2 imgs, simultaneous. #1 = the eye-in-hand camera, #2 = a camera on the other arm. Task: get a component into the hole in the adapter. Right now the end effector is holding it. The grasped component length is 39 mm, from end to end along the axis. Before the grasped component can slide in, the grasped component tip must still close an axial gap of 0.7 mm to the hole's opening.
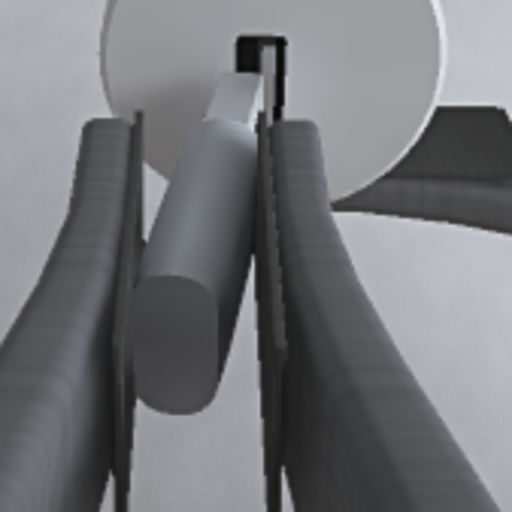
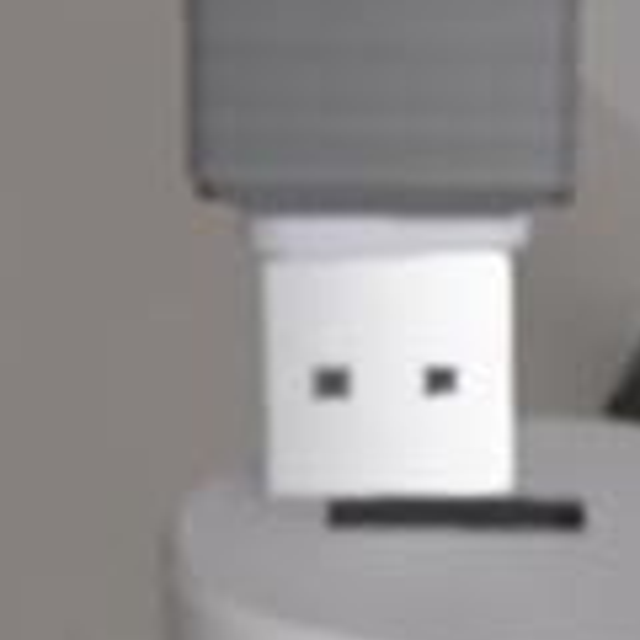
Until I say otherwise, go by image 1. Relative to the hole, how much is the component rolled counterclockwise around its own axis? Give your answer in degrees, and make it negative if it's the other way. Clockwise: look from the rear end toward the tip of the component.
1

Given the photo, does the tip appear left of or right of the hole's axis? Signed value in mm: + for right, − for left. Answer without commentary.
-2.0

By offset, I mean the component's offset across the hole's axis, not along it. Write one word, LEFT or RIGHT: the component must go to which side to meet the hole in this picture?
RIGHT

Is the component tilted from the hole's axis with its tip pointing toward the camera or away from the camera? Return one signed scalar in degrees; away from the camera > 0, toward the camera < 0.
-1

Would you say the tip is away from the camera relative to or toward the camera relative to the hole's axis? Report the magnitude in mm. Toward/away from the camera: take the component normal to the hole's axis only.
away, 3.1 mm

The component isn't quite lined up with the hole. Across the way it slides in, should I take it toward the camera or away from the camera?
toward
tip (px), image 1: (241, 124)
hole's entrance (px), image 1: (259, 92)
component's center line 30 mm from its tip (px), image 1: (192, 284)
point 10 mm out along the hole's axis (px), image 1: (262, 135)
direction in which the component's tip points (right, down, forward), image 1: [0.13, -0.35, 0.93]
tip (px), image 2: (391, 488)
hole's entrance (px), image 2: (456, 513)
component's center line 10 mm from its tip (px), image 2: (386, 289)
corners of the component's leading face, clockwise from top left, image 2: (273, 484), (511, 478), (512, 493), (266, 499)
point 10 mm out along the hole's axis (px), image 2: (459, 318)
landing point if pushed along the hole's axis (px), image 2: (391, 501)
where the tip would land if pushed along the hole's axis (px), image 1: (241, 121)
